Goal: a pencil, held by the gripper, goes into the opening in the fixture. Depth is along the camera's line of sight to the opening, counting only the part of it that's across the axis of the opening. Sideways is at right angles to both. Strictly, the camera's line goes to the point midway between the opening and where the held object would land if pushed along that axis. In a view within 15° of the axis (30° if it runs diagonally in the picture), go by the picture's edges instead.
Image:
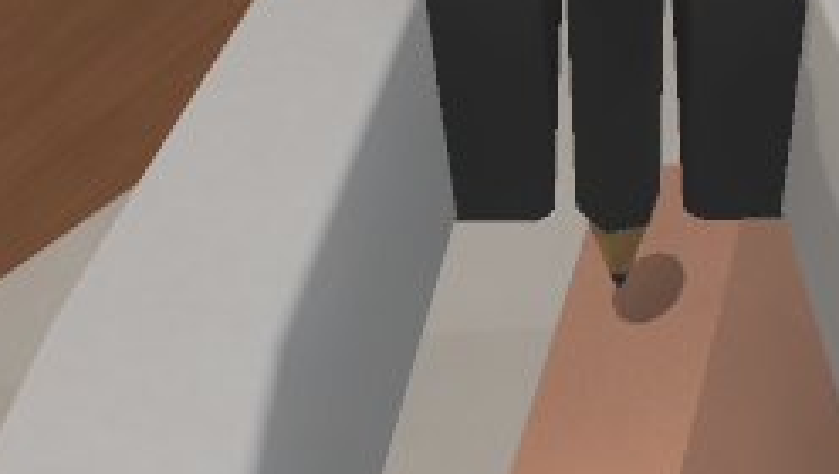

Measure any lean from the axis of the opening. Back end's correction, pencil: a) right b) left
b

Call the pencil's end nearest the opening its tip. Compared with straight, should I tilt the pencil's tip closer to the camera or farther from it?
Closer to the camera.

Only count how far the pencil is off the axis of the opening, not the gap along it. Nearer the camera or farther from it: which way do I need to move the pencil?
Farther from it.

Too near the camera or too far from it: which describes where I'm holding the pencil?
Too near the camera.
